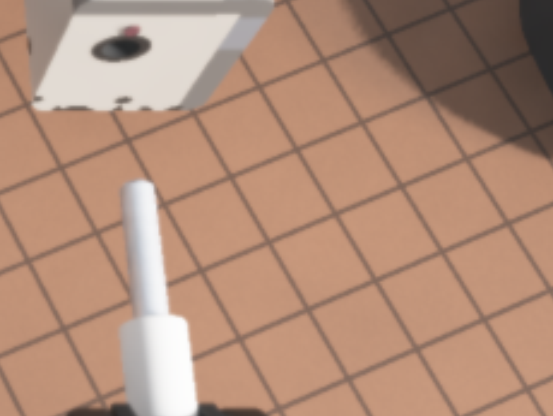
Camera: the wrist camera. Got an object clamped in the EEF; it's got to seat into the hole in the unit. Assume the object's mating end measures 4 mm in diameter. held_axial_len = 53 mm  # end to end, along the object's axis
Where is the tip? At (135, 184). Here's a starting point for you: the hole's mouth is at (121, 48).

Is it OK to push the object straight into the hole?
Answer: Not yet. Swing the object's rear end 2° further from the camera, pivoting on its tip. Move the object 0.5 mm nearer to the camera. Then slide it straight in.
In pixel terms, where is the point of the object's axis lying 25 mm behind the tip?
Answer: (158, 384)
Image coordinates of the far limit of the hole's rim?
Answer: (122, 56)
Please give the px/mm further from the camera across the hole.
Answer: 3.6
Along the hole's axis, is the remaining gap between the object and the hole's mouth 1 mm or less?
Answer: no
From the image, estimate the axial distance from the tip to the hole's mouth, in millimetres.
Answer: 17.8 mm
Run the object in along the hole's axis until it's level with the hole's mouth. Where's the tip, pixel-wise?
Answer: (122, 50)
